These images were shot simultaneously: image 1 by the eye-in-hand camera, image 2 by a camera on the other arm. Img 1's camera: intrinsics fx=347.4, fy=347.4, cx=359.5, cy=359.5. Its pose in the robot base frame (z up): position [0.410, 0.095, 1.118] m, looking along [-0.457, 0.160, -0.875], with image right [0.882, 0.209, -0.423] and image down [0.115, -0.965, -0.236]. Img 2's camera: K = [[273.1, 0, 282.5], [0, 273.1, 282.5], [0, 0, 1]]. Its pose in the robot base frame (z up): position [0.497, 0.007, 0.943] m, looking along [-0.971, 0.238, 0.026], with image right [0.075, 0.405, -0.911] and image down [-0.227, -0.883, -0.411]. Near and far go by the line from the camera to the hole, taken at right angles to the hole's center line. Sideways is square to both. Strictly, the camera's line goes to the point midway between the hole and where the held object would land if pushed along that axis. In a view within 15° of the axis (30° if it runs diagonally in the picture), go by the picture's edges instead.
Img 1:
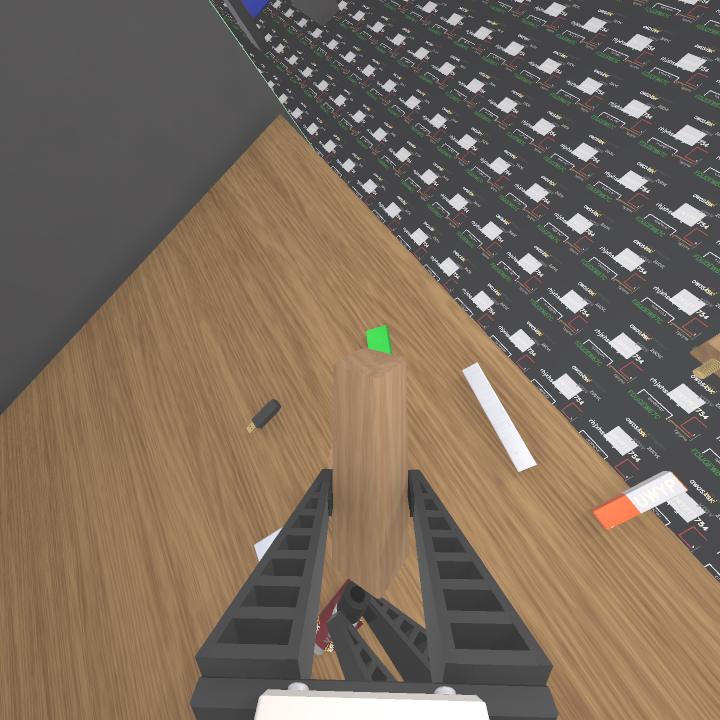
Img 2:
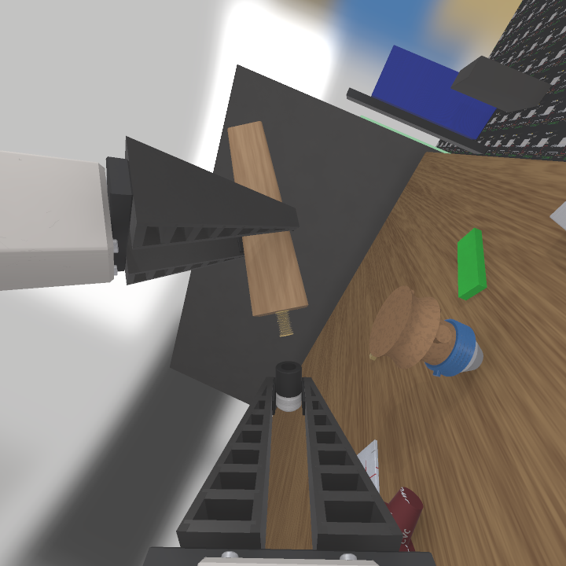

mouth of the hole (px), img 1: [357, 594]
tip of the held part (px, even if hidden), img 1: [370, 576]
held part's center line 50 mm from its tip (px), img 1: [370, 503]
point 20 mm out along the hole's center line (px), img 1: [370, 571]
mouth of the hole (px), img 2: [288, 366]
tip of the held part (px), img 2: [286, 335]
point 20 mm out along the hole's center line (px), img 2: [288, 332]
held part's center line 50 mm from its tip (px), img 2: [269, 247]
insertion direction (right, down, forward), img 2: [0.00, 0.99, 0.16]
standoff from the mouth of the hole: 19 mm
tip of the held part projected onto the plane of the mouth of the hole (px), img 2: [286, 367]
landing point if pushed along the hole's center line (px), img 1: [358, 597]

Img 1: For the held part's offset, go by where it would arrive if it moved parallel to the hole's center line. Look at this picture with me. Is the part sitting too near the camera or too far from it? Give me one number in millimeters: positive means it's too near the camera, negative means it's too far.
+1 mm

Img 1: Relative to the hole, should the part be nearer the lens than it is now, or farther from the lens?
Farther

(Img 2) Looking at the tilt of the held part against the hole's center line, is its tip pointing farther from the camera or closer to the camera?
closer

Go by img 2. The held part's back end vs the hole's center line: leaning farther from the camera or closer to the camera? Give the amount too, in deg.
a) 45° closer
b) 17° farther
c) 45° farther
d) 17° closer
b
